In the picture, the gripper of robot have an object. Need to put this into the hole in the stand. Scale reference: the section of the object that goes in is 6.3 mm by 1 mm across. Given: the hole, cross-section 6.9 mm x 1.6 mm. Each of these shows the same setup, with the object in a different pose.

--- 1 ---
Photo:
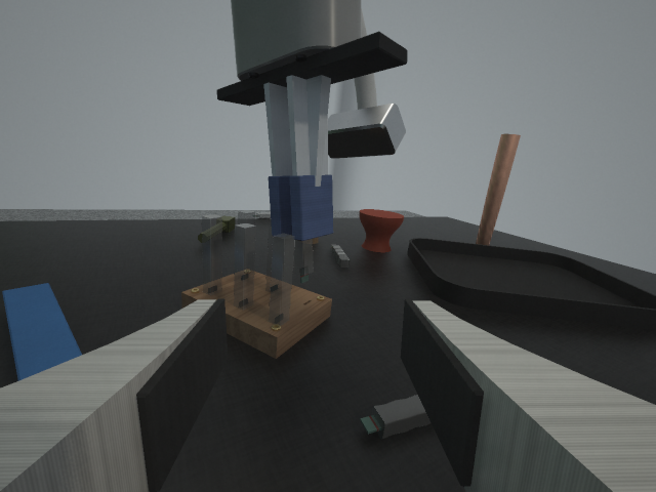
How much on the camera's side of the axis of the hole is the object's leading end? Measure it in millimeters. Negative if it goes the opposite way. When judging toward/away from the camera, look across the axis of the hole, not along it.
3.3
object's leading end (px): (304, 281)
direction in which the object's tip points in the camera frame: [0.02, 0.97, 0.23]

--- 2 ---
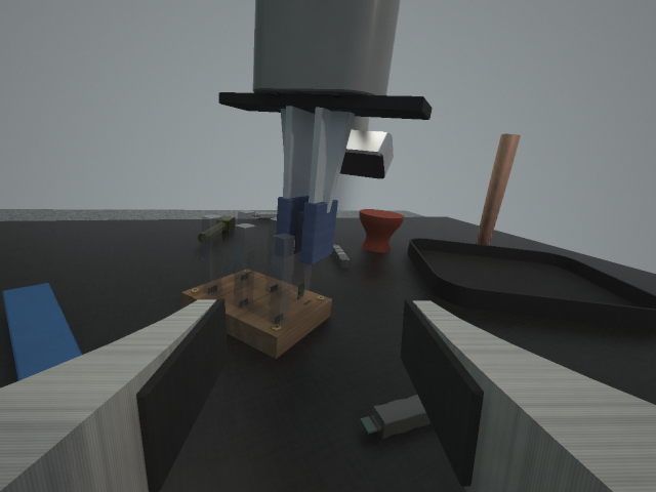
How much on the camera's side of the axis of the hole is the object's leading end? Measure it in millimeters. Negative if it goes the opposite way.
-0.3
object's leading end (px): (300, 298)
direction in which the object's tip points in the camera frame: [-0.10, 0.95, 0.29]

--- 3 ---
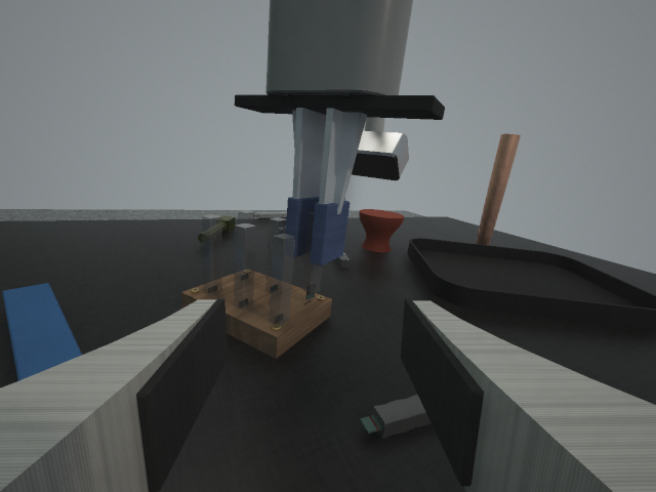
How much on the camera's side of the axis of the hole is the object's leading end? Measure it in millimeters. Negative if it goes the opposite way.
-0.4
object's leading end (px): (310, 298)
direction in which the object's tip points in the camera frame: [-0.10, 0.95, 0.29]
